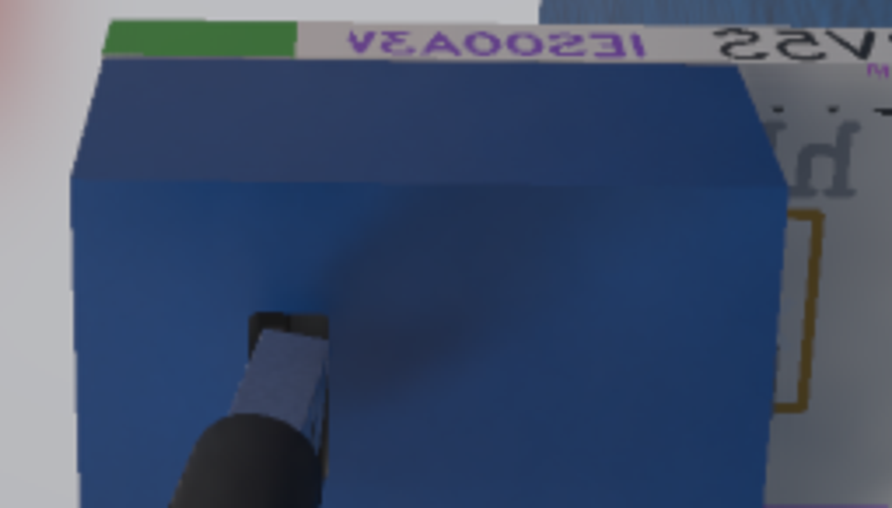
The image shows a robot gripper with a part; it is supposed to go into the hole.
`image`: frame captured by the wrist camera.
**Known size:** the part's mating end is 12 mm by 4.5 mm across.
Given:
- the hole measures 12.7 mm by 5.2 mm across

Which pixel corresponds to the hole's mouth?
[288, 399]
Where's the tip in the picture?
[286, 421]
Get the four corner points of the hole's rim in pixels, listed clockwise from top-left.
[247, 312], [329, 313], [327, 484], [247, 483]
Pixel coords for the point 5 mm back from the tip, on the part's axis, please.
[272, 462]
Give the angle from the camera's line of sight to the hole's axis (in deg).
36
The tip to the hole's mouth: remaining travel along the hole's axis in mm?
2.5 mm
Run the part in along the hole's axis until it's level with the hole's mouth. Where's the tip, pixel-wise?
[288, 396]
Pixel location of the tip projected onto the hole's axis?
[286, 424]
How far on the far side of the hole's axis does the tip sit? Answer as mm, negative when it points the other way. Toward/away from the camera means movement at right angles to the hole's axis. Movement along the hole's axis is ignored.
-0.2
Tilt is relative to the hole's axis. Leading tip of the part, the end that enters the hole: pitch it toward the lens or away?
Toward the lens
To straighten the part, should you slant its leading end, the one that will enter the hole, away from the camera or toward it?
toward
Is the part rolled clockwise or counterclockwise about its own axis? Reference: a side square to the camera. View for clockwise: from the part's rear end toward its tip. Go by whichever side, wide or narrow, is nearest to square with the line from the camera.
Counterclockwise
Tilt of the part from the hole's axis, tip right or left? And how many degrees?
8° right
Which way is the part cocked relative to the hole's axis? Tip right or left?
Right
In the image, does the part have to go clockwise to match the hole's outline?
No.
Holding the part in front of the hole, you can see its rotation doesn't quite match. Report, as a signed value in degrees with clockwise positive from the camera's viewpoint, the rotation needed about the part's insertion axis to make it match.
-5 degrees
